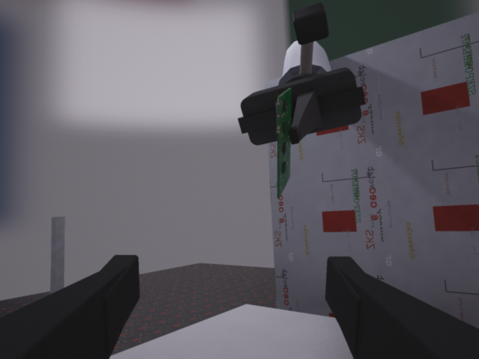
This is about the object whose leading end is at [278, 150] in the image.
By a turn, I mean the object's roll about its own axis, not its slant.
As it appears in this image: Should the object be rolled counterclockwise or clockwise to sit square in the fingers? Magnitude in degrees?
14.5 degrees counterclockwise
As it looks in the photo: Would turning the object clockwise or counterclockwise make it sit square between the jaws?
Counterclockwise
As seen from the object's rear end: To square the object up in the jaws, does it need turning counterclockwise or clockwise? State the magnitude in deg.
14.5 degrees clockwise
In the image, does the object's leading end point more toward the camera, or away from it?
Toward
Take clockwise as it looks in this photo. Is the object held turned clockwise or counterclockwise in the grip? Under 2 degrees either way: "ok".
Clockwise
